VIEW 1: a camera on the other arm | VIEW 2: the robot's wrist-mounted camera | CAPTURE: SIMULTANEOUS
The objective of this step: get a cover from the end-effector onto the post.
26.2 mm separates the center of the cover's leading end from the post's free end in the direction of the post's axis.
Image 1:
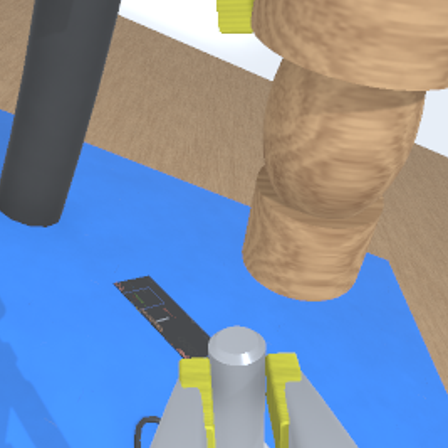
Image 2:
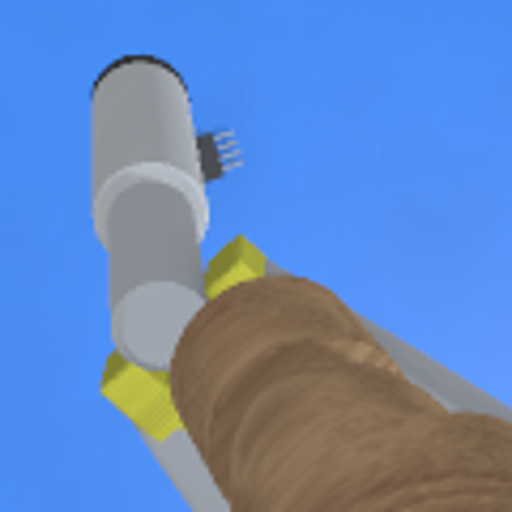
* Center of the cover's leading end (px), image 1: (299, 261)
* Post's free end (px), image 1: (236, 339)
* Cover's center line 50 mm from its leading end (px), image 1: (360, 49)
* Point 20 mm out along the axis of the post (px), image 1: (236, 276)
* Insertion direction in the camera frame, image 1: [0.04, 0.83, 0.56]
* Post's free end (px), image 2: (161, 332)
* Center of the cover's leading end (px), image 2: (266, 366)
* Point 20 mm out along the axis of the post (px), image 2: (167, 396)
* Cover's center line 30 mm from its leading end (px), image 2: (342, 475)
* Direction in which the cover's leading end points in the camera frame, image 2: [-0.37, -0.40, 0.84]
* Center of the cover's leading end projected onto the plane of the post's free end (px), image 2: (248, 285)
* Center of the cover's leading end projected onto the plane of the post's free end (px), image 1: (294, 346)
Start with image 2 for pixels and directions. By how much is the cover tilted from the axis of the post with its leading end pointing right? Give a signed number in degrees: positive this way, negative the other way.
-11.7
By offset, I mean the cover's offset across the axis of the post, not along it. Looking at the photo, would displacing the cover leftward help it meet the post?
Yes
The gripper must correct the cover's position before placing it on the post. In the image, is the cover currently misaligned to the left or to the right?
To the right
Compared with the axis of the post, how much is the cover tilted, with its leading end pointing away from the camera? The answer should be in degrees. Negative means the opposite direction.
-1.1
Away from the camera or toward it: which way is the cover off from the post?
toward
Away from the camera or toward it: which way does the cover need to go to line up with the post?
away
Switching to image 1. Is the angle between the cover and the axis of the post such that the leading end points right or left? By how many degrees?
Left, 9.6 deg
